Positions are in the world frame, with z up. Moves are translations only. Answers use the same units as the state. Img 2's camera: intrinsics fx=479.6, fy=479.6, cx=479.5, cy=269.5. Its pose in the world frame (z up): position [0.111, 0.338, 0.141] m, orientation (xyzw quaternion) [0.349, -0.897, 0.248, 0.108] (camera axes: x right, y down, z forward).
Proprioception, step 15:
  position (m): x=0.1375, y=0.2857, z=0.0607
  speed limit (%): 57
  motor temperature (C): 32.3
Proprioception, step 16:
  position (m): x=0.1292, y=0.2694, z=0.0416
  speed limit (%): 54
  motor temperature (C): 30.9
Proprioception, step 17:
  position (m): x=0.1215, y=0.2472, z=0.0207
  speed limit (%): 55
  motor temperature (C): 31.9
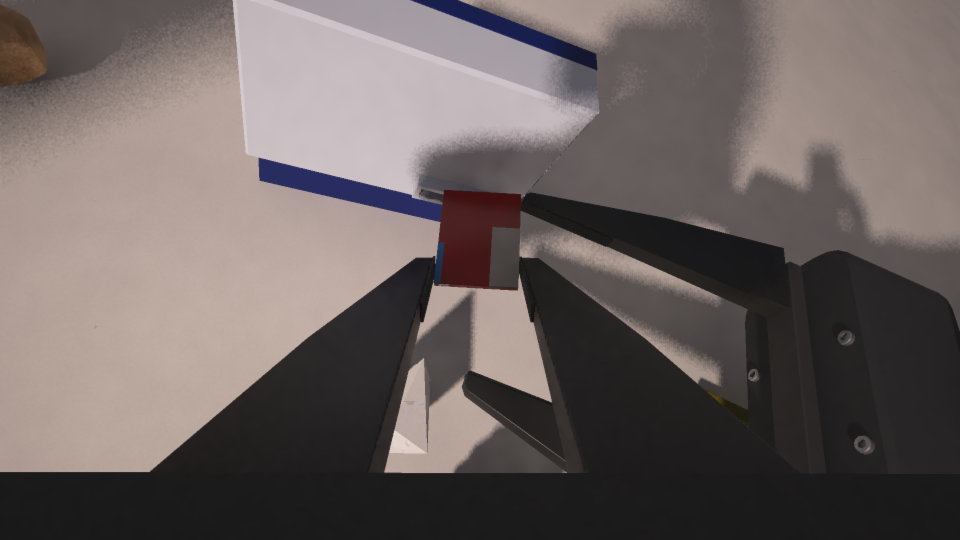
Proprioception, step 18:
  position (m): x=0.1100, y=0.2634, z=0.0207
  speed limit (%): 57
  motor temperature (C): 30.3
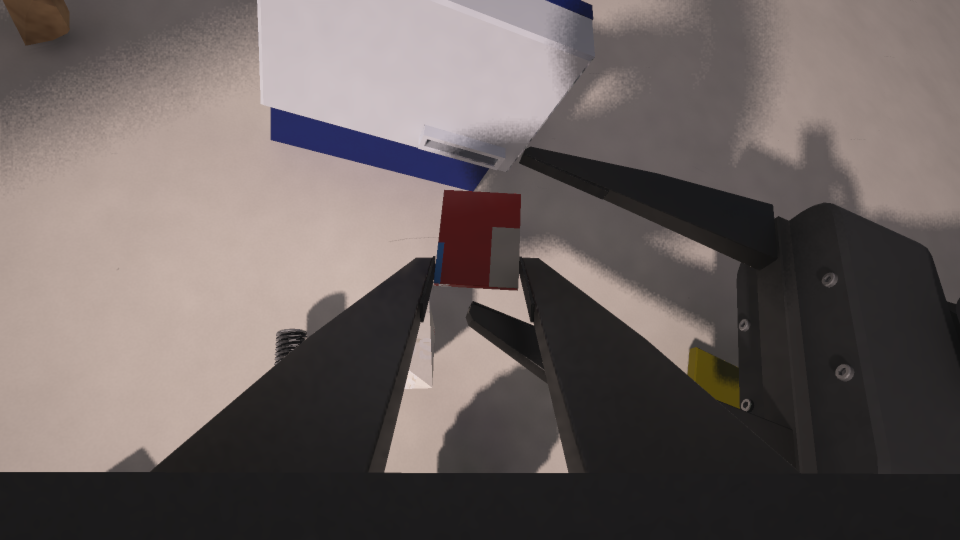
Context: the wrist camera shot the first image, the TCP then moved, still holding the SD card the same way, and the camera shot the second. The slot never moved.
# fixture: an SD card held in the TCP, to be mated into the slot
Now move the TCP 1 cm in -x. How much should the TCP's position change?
x=-0.0100, y=0.0000, z=0.0000

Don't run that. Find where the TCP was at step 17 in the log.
x=0.1215, y=0.2472, z=0.0207

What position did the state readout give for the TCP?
x=0.1100, y=0.2634, z=0.0207
